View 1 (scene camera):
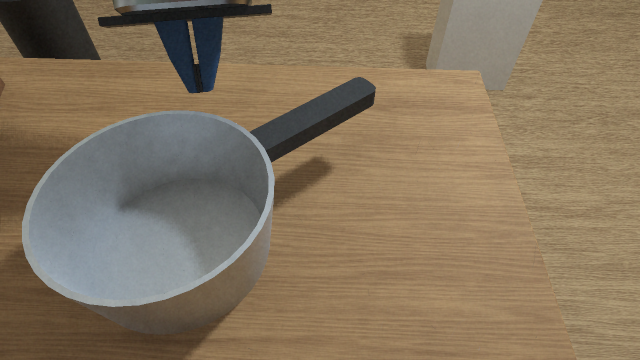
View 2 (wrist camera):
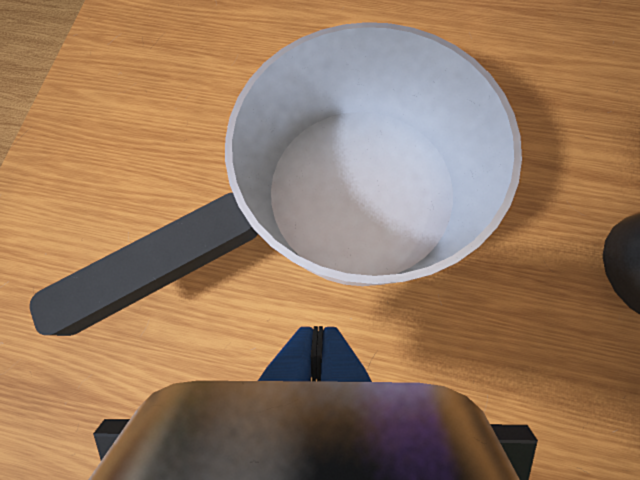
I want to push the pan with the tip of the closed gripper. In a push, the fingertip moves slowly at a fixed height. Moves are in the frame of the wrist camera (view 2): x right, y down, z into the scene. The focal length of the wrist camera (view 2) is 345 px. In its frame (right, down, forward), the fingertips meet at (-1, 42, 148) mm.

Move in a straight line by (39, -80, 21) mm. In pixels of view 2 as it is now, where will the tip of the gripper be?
(397, 162)

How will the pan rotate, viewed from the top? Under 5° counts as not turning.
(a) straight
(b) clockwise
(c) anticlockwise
c

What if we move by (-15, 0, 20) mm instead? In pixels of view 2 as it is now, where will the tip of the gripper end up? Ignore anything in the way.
(287, 326)

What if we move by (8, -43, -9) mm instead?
(339, 238)

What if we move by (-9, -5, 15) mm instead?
(298, 317)

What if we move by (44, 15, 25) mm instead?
(406, 353)

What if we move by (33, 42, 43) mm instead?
(378, 391)

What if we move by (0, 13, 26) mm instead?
(318, 349)

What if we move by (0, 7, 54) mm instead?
(318, 323)
